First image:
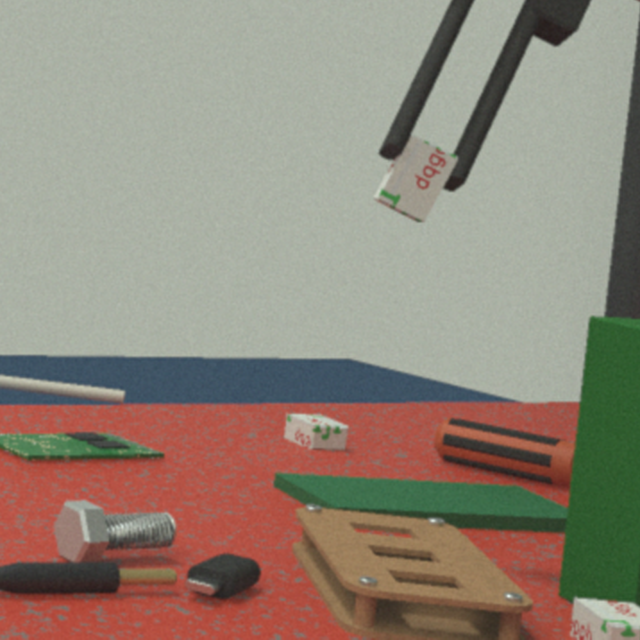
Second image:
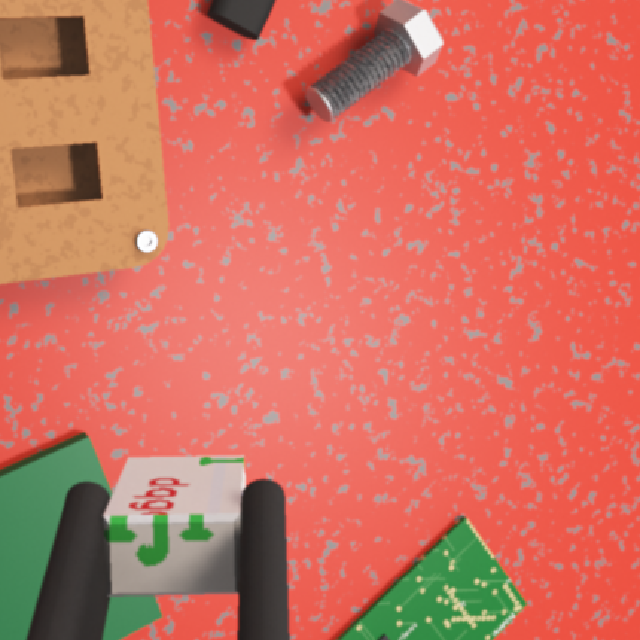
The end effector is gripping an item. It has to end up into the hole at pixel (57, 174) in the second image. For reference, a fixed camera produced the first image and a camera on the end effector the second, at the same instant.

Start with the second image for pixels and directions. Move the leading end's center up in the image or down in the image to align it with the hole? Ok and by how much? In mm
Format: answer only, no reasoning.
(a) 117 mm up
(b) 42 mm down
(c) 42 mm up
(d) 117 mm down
c
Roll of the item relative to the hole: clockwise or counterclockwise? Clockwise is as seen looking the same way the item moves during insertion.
Clockwise
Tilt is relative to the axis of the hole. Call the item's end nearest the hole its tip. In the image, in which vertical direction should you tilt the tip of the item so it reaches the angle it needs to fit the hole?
Down
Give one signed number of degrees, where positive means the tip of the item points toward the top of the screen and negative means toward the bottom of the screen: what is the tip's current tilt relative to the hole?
1.7
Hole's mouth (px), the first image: (383, 530)
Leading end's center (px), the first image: (397, 211)
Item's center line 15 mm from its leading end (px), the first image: (420, 168)
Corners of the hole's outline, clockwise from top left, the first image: (348, 522), (410, 528), (420, 539), (356, 532)
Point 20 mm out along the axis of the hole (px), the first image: (391, 461)
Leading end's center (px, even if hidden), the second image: (187, 489)
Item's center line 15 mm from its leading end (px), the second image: (178, 531)
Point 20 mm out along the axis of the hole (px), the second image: (77, 175)
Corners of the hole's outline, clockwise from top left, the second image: (10, 148), (97, 142), (102, 199), (17, 207)
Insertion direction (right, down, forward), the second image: [-0.38, -0.12, 0.92]
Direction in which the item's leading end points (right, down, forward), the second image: [-0.02, -0.16, 0.99]
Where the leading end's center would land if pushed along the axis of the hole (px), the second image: (62, 370)
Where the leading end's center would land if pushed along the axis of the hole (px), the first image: (366, 499)
